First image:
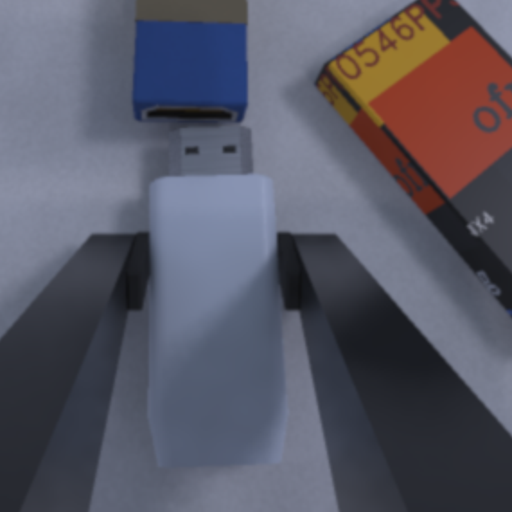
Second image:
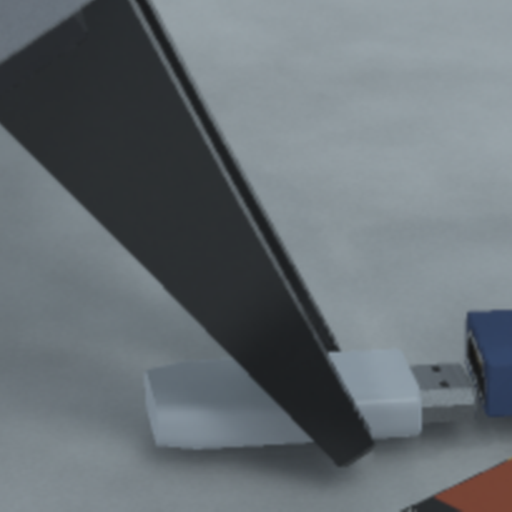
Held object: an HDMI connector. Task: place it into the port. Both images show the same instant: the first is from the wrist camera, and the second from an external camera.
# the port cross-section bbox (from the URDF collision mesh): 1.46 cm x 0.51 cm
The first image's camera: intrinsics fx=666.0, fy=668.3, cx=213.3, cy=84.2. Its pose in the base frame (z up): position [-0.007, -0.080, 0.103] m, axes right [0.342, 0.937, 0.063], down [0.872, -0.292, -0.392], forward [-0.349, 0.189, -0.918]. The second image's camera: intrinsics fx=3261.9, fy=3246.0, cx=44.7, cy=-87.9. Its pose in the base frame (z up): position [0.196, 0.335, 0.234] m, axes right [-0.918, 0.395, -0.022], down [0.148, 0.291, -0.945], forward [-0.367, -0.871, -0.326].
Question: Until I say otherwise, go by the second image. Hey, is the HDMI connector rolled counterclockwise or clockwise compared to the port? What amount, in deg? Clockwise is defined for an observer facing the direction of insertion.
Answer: 3.6° counterclockwise

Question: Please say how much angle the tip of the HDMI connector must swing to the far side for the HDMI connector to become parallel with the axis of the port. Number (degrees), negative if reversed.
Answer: -1.5

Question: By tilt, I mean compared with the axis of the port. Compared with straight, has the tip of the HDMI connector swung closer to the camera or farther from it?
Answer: farther

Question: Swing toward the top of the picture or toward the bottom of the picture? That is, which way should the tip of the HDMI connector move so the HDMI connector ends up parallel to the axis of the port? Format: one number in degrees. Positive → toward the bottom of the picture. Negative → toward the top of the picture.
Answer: 0.8

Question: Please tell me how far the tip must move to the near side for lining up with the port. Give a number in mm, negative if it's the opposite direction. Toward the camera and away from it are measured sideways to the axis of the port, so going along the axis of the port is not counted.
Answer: -2.1

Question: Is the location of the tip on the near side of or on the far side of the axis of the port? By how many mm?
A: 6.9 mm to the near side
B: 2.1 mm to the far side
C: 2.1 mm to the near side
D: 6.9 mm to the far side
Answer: C

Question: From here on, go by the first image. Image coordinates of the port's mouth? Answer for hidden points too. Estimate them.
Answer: (189, 113)

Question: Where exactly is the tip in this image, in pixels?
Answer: (210, 129)

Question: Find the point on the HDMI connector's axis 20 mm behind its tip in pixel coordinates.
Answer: (213, 249)

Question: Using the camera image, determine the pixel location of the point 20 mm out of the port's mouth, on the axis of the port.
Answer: (187, 233)

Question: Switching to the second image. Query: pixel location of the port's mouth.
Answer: (476, 363)

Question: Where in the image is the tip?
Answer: (467, 388)

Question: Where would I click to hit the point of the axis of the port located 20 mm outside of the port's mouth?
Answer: (349, 369)

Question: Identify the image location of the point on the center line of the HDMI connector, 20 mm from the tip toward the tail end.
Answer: (340, 395)

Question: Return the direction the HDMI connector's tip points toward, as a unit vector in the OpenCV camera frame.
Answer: [1.00, -0.05, 0.07]

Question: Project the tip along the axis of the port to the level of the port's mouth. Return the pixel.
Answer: (479, 387)

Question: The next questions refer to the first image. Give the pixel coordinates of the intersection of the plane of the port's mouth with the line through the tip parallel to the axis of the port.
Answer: (210, 118)
